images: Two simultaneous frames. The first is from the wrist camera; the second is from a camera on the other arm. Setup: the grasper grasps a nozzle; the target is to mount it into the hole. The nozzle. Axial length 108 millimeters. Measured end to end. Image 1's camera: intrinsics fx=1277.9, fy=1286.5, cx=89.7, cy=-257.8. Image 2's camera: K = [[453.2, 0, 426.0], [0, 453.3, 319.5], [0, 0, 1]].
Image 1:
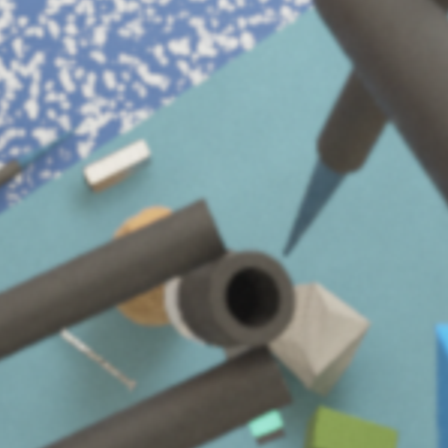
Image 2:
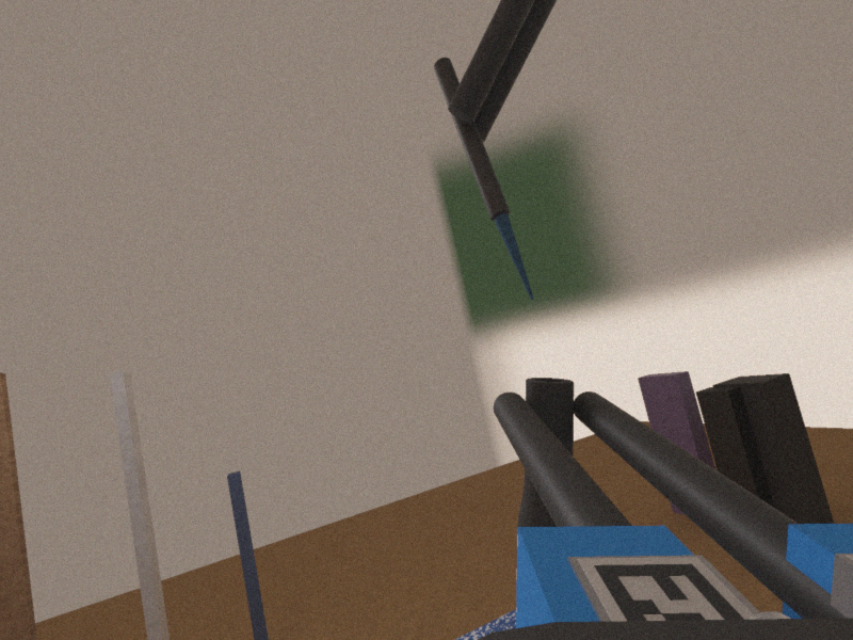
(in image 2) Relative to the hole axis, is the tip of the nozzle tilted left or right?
Right
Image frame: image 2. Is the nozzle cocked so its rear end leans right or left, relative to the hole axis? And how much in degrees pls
21 deg left
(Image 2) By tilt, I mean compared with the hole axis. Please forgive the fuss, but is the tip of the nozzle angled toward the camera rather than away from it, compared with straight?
Yes
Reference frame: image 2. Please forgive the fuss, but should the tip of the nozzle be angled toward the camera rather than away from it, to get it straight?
No
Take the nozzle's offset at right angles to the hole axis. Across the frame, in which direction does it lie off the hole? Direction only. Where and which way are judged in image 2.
left
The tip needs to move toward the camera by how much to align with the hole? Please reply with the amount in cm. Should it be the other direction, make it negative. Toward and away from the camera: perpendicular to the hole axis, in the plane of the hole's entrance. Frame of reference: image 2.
0.31
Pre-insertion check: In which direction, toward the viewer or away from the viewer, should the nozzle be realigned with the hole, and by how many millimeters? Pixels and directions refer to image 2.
Toward the viewer, 3.1 mm
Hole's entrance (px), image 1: (252, 297)
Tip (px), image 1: (285, 253)
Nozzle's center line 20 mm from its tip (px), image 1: (316, 196)
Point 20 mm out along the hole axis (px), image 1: (267, 297)
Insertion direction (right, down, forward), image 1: [-0.01, 0.40, 0.92]
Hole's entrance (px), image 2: (549, 380)
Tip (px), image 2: (532, 299)
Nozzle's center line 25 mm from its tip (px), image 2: (508, 237)
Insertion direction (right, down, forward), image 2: [-0.02, 1.00, -0.01]
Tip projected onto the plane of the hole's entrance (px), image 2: (531, 378)
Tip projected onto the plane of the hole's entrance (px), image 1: (262, 258)
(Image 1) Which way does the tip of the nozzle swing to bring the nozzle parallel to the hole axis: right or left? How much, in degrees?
7 deg right
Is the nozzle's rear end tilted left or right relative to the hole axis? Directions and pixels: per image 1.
Right
